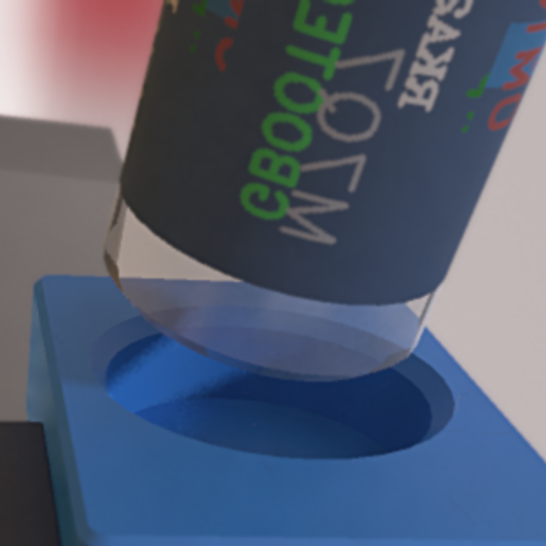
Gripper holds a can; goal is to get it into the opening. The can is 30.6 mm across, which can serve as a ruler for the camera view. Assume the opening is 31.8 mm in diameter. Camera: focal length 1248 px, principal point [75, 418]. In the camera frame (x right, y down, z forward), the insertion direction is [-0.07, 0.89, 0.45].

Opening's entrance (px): [269, 372]
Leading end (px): [255, 301]
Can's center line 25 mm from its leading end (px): [341, 45]
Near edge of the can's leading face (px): [240, 369]
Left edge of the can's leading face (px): [121, 263]
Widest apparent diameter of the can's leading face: 282 px
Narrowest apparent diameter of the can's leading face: 127 px
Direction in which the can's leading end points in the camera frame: [-0.21, 0.80, 0.56]
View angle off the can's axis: 63°
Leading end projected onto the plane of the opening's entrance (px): [245, 369]
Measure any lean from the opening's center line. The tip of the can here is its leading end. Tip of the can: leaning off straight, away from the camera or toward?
Away
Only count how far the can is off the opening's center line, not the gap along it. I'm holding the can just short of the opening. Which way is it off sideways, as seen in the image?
Left.
